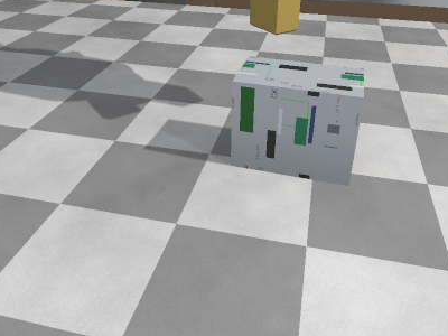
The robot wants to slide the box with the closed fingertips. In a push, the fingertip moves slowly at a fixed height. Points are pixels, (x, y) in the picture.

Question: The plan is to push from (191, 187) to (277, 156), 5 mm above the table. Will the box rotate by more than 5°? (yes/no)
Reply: yes
